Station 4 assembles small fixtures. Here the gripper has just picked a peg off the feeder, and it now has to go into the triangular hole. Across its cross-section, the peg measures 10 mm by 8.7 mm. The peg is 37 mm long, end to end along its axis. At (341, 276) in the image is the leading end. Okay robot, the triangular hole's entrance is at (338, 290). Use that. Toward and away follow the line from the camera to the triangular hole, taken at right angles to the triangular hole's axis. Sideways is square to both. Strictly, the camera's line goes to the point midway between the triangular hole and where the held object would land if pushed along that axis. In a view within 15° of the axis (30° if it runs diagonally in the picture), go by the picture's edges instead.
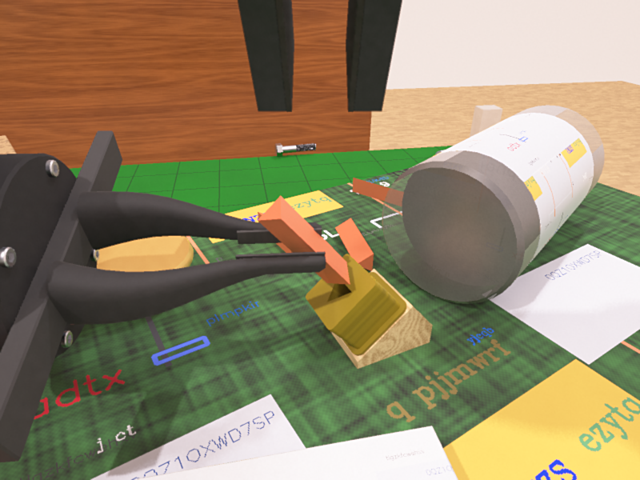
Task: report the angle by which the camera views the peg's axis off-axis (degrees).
46°
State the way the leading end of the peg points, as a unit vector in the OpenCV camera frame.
[0.56, 0.55, 0.62]
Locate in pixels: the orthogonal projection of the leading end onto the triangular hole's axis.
(330, 283)
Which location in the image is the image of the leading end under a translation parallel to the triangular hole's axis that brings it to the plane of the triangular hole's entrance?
(348, 283)
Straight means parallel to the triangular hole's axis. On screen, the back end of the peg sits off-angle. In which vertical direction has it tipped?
Up
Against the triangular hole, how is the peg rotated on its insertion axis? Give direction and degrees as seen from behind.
Clockwise 26°
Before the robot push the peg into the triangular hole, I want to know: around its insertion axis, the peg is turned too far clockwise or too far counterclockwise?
Too far clockwise
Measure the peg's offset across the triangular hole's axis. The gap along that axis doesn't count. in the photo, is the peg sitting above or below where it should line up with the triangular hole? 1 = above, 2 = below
1
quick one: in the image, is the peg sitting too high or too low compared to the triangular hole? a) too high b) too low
a
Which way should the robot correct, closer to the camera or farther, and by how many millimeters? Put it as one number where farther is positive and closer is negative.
+2 mm
